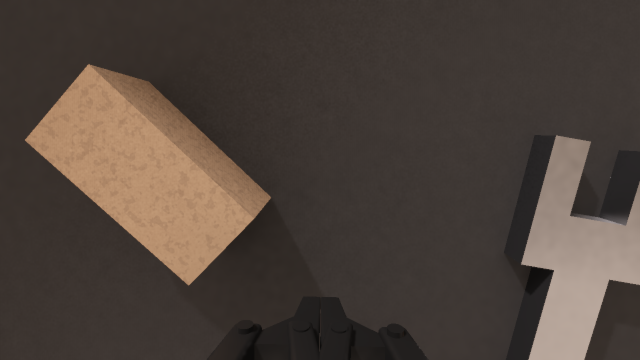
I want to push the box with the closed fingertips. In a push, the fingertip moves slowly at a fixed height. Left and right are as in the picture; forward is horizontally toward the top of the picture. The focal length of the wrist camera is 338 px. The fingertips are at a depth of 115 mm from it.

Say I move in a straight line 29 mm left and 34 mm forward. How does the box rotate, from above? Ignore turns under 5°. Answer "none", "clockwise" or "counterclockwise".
none

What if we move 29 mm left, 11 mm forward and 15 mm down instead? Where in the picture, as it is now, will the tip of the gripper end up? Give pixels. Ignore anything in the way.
(243, 274)
